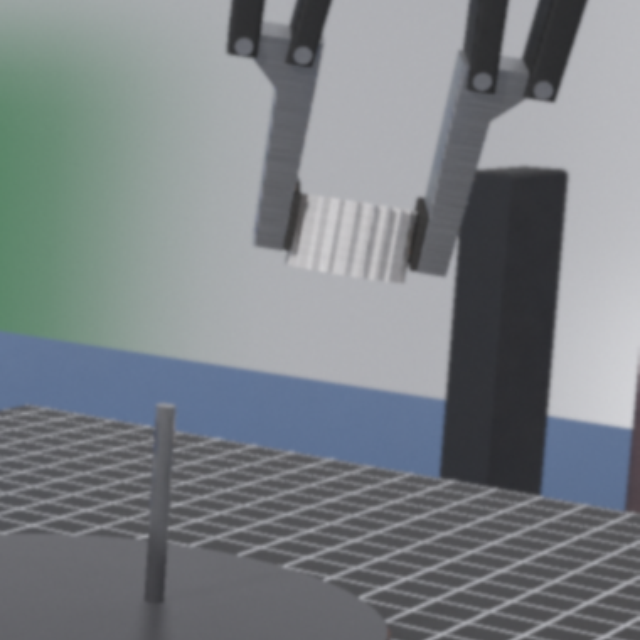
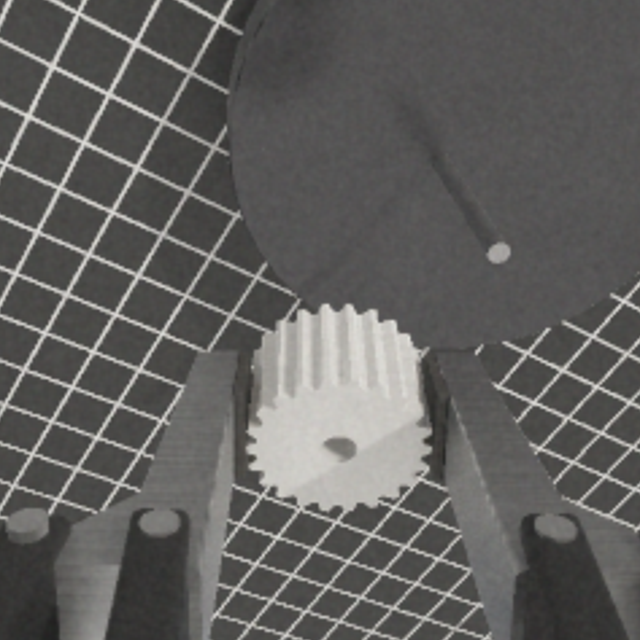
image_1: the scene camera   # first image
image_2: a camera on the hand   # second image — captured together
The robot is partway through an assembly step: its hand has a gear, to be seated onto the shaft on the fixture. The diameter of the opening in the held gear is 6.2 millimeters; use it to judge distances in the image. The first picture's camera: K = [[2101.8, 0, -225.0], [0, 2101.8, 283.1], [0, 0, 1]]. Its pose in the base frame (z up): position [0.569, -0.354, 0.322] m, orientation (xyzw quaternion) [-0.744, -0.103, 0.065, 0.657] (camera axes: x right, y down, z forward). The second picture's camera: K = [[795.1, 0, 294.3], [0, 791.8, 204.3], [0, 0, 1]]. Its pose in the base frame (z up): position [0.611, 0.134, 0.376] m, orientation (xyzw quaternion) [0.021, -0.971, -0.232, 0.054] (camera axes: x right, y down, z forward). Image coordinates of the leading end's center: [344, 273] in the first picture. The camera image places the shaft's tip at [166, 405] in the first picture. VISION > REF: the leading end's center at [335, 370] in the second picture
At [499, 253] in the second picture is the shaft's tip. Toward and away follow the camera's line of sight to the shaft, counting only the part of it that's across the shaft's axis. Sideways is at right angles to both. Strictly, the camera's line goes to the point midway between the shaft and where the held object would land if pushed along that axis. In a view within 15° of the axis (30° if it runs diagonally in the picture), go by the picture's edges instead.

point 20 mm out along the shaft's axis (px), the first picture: [170, 333]
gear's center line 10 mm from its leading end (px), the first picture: [350, 236]
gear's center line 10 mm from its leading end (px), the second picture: [337, 408]
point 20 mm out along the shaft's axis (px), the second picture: [529, 300]
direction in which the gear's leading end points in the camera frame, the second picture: [0.01, -0.51, 0.86]
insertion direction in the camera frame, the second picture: [-0.10, -0.45, 0.89]
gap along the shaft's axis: 39.4 mm
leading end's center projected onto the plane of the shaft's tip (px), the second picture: [311, 262]
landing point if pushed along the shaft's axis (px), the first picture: [333, 416]
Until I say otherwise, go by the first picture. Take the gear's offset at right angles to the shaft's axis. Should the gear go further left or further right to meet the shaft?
left
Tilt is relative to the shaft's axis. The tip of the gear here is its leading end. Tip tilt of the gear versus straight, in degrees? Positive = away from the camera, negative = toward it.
-4°
